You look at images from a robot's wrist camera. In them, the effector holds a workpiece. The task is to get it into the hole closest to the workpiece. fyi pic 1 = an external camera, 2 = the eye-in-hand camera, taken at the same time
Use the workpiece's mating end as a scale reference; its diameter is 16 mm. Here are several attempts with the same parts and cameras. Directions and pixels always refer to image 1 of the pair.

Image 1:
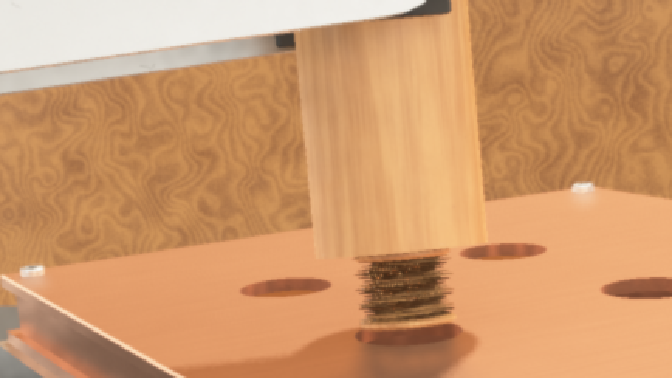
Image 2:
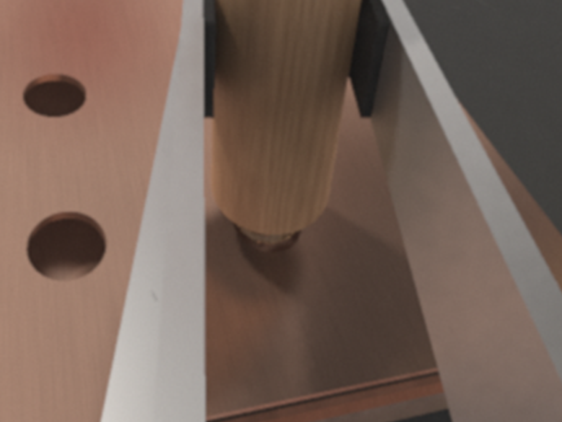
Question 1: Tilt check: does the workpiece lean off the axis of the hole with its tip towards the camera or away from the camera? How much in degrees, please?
Towards, 8.6°
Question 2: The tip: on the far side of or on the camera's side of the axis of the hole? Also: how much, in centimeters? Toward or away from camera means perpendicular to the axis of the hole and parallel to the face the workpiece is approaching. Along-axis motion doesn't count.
Far side, 0.02 cm
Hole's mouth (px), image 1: [408, 332]
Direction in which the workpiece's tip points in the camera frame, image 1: [0.10, 0.99, 0.11]

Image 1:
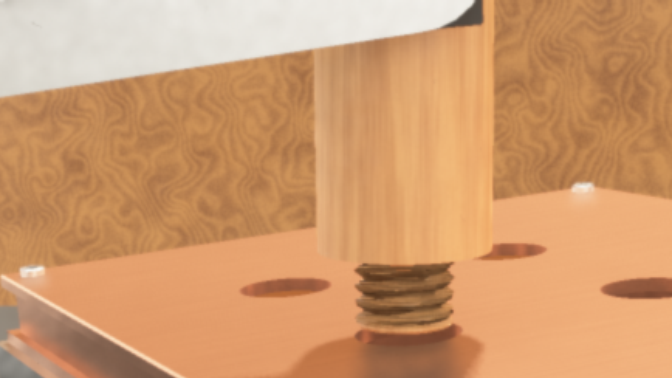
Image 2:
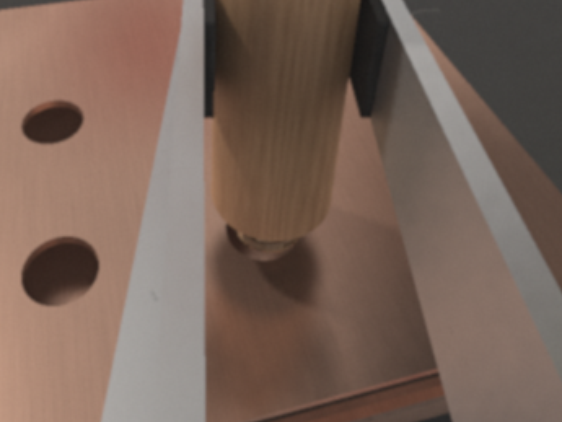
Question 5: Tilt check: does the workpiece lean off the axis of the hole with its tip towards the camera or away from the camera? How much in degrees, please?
Towards, 0.8°
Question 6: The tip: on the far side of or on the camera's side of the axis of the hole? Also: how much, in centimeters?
Camera's side, 0.15 cm
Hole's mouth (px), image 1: [408, 332]
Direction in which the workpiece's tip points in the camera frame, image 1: [0.02, 0.97, 0.25]
